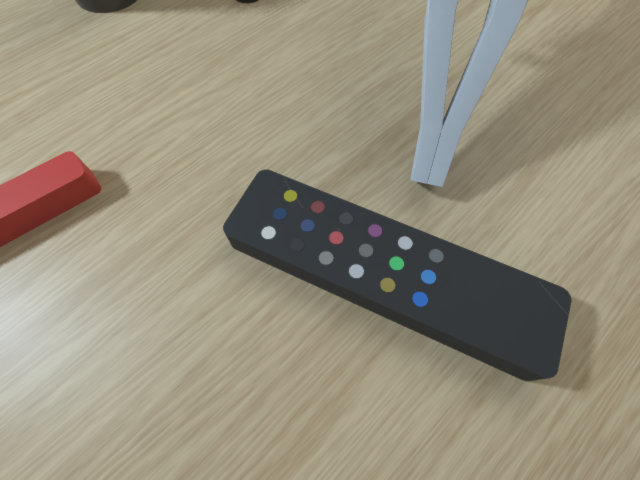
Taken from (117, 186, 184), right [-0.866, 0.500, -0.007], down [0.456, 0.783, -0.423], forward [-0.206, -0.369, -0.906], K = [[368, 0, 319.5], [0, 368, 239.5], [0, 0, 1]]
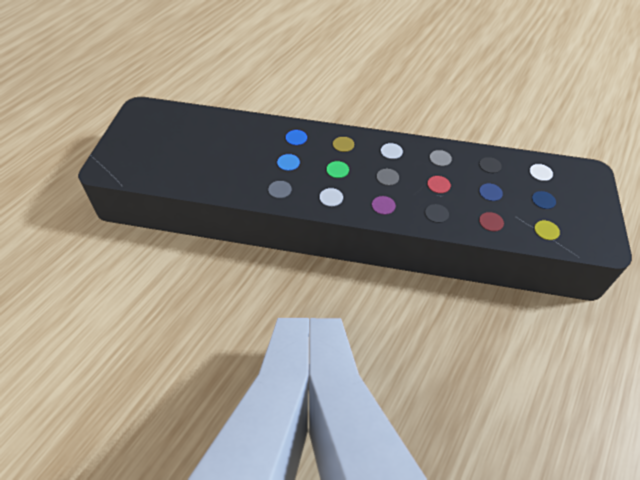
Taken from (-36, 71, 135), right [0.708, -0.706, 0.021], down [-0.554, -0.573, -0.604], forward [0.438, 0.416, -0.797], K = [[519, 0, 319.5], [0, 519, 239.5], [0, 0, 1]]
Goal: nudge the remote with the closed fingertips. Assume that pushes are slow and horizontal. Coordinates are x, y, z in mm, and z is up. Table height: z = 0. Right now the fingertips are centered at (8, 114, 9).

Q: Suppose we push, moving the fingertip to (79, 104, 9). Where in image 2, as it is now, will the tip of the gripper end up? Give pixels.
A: (492, 219)

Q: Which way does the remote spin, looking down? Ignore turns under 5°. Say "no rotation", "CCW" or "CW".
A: CCW

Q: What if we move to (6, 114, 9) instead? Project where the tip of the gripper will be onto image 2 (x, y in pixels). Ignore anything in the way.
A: (303, 347)

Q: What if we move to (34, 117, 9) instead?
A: (366, 278)

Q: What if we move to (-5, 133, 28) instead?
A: (217, 290)

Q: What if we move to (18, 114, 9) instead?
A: (336, 318)
